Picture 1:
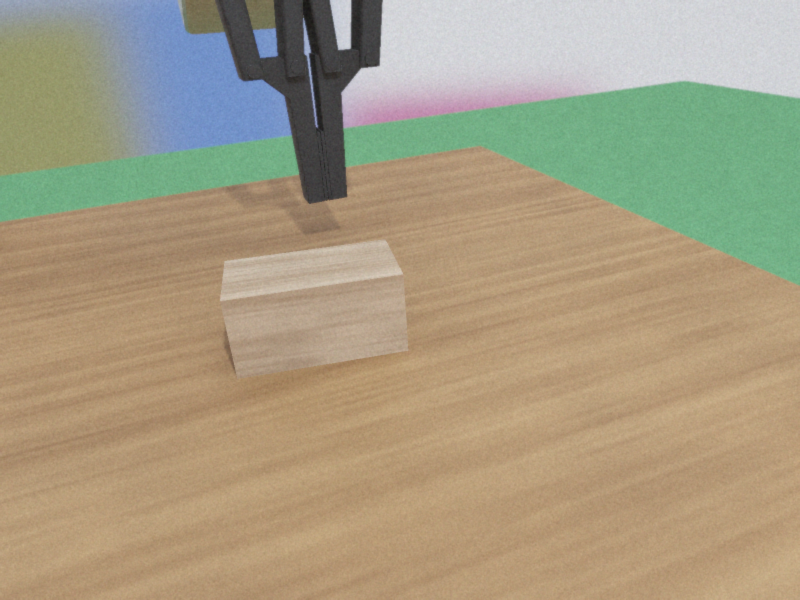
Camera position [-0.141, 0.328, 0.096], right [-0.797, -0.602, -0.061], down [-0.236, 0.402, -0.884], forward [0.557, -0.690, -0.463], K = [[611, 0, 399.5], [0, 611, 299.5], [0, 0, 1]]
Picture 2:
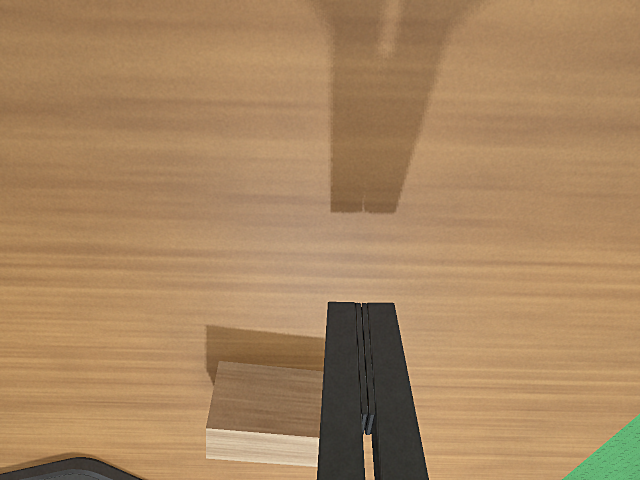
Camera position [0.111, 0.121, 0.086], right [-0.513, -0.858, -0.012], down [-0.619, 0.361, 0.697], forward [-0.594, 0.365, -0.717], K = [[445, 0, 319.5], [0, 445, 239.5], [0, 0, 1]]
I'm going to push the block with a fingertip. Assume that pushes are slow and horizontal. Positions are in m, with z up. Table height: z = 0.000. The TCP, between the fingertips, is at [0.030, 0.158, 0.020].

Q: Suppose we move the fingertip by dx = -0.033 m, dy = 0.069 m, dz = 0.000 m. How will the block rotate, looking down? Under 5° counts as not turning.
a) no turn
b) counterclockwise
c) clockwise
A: b

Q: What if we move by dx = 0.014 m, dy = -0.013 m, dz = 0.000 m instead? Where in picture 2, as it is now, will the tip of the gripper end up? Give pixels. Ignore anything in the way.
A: [384, 263]

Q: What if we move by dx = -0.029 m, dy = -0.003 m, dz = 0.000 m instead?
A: [415, 365]

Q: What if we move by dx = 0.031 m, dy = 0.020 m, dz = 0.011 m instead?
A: [202, 311]
